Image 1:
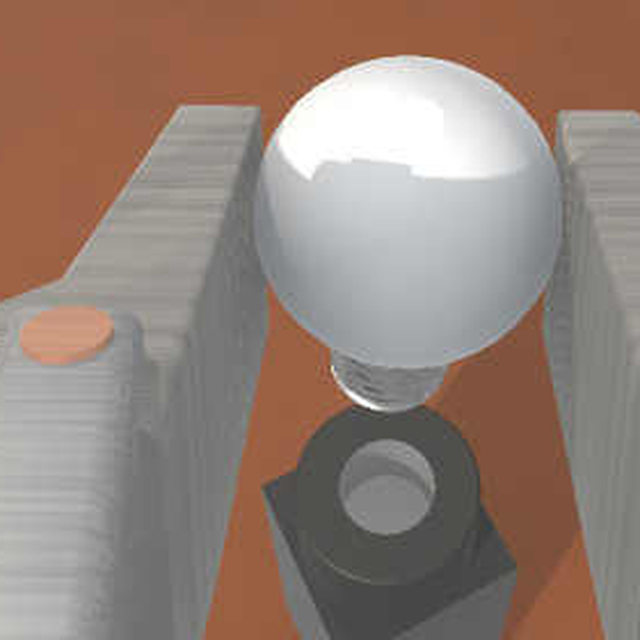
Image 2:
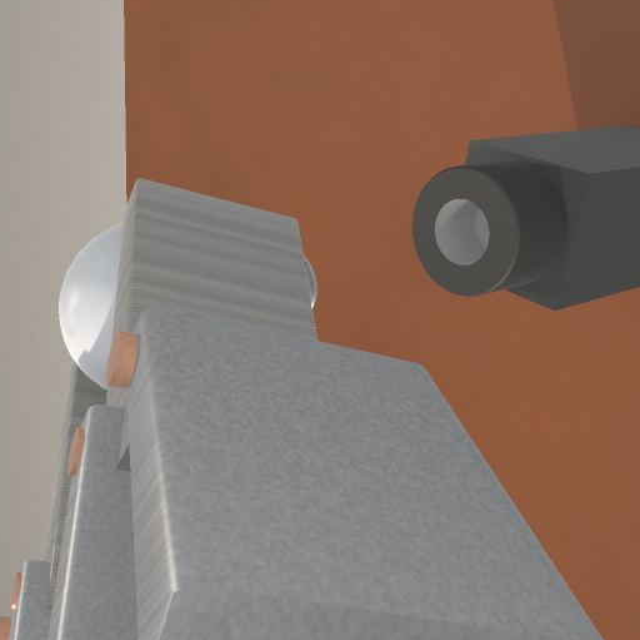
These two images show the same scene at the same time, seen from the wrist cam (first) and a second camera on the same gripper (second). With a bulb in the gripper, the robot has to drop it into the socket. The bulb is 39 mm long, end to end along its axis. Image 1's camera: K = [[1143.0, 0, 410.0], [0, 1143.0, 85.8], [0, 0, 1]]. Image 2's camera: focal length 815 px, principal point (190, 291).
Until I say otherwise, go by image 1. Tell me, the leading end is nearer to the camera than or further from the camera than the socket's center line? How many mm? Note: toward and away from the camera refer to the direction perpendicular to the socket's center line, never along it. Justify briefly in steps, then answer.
Image 1: leading end at (388, 358), socket at (387, 485)
Image 2: leading end at (292, 284), socket at (461, 232)
Let g be the gap along the axis, d the offset away from image 1's camera, and s the offset to the right in image 1
s ≈ 0.2 mm
In image 1 it looks 12.0 mm out along the axis: 0.36 g + 0.93 d = 12.0
In image 2 it looks 26.2 mm out along the axis: 0.64 g + 0.45 d - 0.62 s = 26.2
Solving: g = 44.0 mm, d = -4.1 mm
Final answer: 4.1 mm nearer
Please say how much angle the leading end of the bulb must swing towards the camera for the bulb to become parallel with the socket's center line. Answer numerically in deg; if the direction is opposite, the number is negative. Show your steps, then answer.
Leading end at (388, 358)
30 mm back along its center line: (410, 188)
If it were straight, that would be at (389, 182)
The difference has a component of 5.5 px nearer to the camera
At about 10.2 px/mm, that's 5.5 / 10.2 = 0.5 mm
Its rear end leans asin(0.5 / 30) = 1° that way, so its leading end points further from the camera
Final answer: 1
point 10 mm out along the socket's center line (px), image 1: (387, 455)
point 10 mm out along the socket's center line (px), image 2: (424, 238)
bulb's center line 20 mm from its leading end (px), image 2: (190, 302)
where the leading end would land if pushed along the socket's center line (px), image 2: (475, 247)
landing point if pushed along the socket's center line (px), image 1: (388, 518)
